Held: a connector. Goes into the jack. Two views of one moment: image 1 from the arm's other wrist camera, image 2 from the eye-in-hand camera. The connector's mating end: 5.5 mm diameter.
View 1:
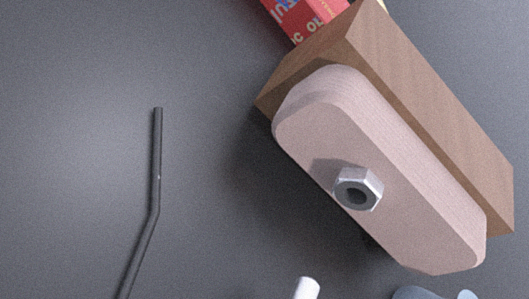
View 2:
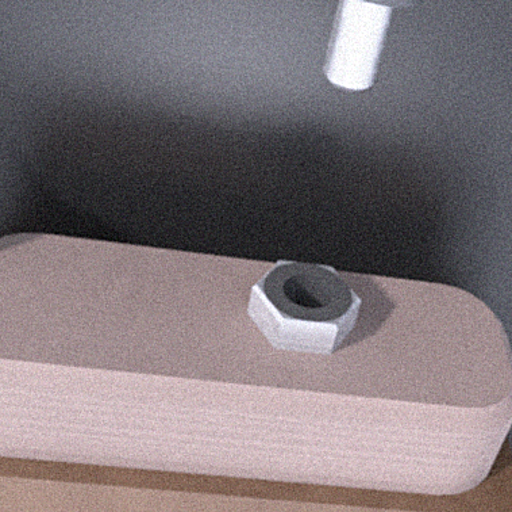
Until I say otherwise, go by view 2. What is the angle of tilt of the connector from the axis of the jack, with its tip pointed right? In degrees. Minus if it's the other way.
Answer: -1
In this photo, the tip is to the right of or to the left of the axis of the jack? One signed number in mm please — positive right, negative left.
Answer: -1.1
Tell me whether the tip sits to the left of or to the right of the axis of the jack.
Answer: left
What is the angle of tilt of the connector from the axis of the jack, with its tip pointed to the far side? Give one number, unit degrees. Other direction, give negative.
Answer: 0
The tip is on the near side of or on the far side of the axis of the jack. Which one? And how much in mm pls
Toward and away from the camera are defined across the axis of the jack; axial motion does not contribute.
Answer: far side, 6.1 mm
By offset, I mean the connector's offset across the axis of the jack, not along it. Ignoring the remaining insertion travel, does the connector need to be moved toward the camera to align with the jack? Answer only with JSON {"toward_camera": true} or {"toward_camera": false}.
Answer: {"toward_camera": true}
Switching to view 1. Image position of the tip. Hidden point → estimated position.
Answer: (308, 281)
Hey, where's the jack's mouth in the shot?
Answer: (354, 196)
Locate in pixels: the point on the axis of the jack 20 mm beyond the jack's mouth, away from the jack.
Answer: (333, 261)
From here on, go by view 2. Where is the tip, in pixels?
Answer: (346, 82)
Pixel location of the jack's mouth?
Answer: (308, 291)
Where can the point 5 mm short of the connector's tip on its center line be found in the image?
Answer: (357, 38)
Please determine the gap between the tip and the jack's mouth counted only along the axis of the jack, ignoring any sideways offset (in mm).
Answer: 24.0 mm
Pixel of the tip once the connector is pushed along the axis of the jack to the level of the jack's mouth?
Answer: (306, 258)
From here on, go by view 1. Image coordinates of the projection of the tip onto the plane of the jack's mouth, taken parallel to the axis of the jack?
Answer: (336, 203)
